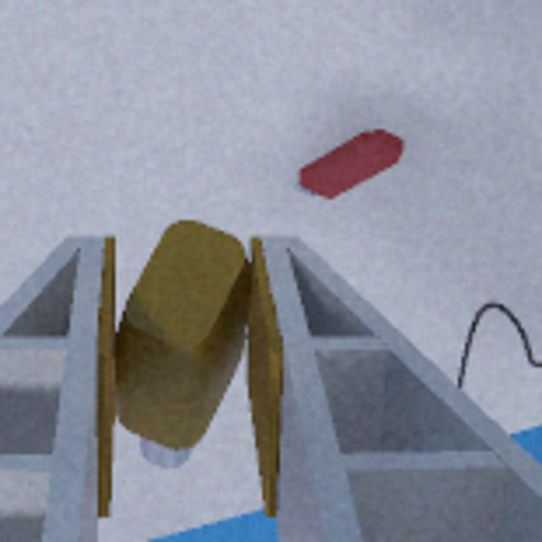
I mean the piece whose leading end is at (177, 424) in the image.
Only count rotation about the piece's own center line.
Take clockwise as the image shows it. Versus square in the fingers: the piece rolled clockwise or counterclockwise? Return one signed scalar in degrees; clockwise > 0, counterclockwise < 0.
25

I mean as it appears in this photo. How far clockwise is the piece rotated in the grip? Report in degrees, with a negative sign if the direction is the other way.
25

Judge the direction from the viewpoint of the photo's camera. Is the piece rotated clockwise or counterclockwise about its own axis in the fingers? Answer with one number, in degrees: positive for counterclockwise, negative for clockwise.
-25
